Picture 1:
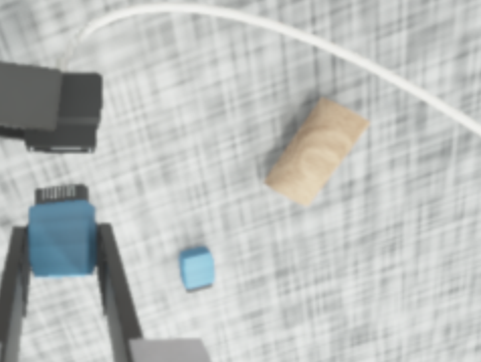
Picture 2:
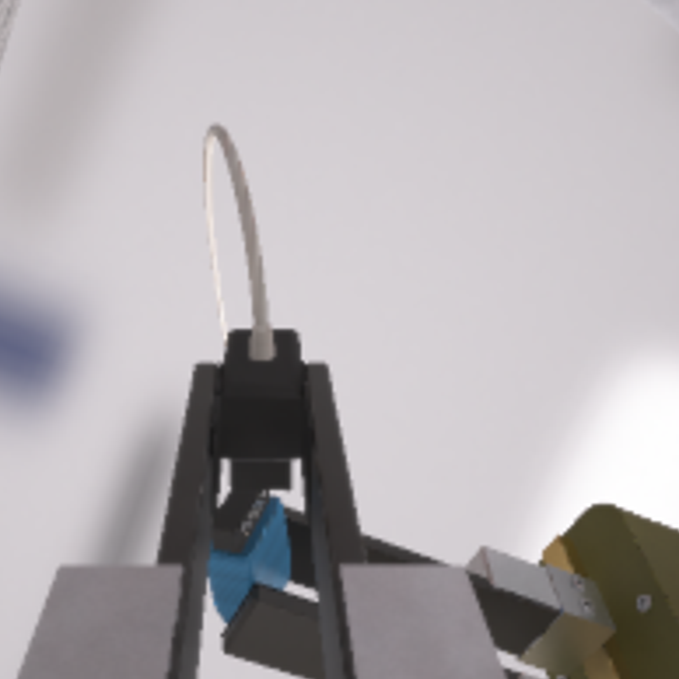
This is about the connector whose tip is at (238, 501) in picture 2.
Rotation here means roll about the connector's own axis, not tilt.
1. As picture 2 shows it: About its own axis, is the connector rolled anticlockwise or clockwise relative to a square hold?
Clockwise

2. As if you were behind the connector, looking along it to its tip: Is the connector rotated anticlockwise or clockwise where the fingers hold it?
Anticlockwise

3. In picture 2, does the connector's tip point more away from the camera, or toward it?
Toward

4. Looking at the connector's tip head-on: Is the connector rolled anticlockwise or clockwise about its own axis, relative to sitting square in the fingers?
Clockwise
